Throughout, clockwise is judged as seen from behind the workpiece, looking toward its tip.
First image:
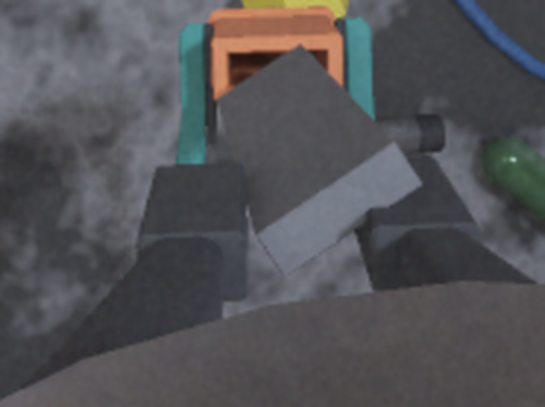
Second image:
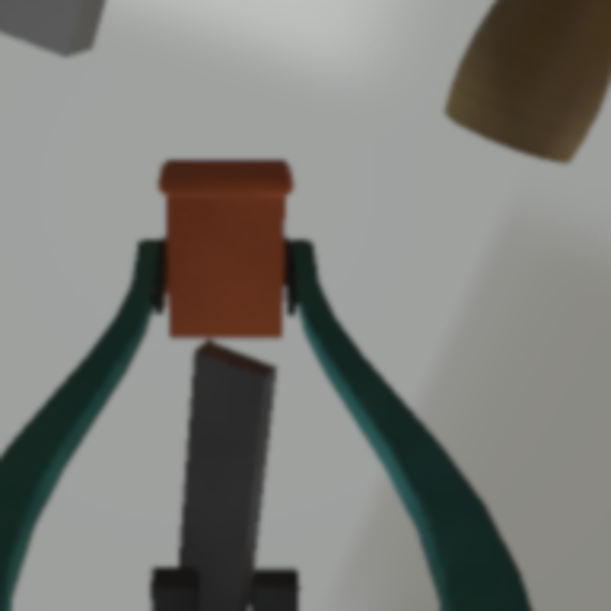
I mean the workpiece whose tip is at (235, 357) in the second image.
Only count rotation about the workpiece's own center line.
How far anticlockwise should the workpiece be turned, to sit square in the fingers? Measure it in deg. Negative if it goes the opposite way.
-31.4
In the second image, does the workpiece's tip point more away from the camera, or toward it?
toward
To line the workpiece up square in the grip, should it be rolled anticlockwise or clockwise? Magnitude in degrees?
31.4 degrees clockwise
